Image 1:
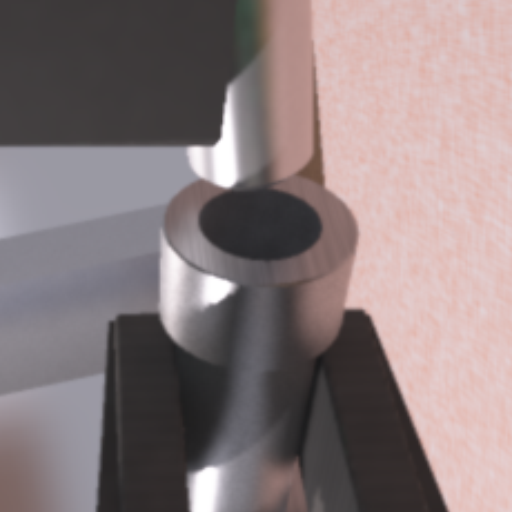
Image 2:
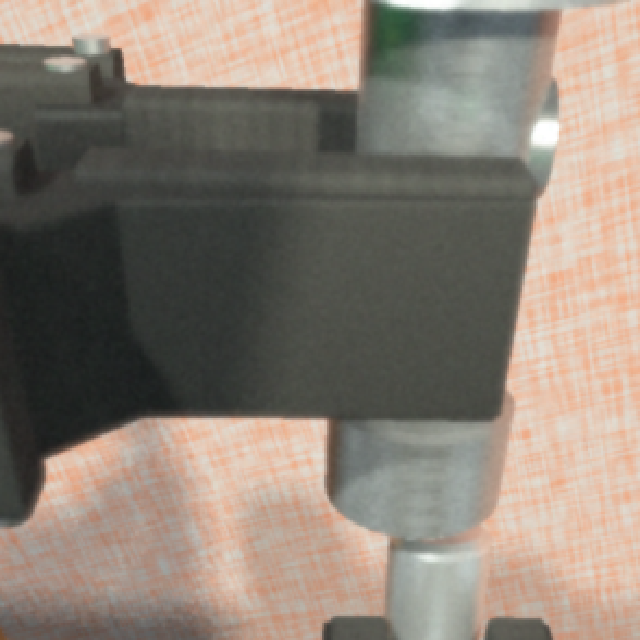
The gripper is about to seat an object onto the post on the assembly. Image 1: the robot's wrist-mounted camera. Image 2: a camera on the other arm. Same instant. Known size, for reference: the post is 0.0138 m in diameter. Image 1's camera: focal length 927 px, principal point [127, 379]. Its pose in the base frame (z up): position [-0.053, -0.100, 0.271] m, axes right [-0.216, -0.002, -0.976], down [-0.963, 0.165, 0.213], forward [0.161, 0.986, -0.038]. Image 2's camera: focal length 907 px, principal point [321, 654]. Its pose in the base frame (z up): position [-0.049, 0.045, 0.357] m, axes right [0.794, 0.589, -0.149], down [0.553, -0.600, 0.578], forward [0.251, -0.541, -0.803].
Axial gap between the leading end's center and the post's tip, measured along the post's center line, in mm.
5.1 mm
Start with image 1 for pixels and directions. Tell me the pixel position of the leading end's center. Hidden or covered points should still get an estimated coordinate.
[259, 222]
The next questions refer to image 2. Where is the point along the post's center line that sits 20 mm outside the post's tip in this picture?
[456, 375]
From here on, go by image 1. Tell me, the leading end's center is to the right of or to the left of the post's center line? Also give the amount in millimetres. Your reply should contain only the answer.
Right, 0.6 mm
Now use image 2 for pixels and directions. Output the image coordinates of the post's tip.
[441, 526]
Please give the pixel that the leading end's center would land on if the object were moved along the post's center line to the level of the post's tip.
[408, 525]
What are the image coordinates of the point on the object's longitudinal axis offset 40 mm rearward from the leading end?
[447, 143]
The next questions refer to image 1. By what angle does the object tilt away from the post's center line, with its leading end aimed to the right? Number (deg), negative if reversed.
8
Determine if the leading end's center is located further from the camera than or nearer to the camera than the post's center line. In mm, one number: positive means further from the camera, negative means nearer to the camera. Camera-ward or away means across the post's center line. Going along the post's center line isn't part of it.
-4.3
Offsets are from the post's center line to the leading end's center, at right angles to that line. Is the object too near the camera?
Yes
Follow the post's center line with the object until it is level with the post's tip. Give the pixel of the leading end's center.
[257, 184]
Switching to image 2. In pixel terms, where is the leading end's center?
[411, 489]
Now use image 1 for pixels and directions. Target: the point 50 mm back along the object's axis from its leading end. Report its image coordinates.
[228, 491]
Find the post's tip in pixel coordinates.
[251, 163]
